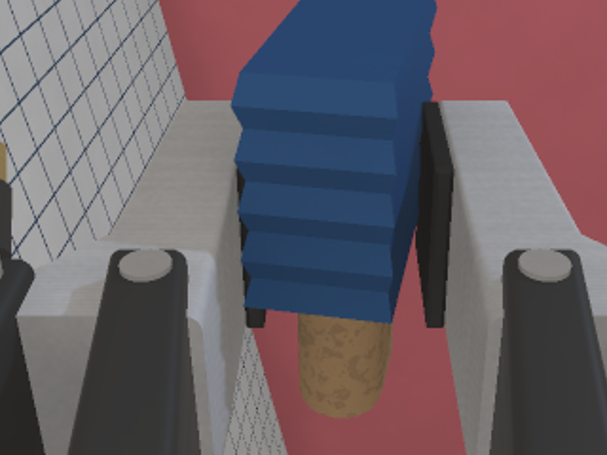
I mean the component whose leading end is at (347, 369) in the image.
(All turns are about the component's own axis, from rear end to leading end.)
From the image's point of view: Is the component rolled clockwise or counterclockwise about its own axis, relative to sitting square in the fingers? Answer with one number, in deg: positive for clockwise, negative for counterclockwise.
11
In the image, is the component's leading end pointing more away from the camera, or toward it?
Away
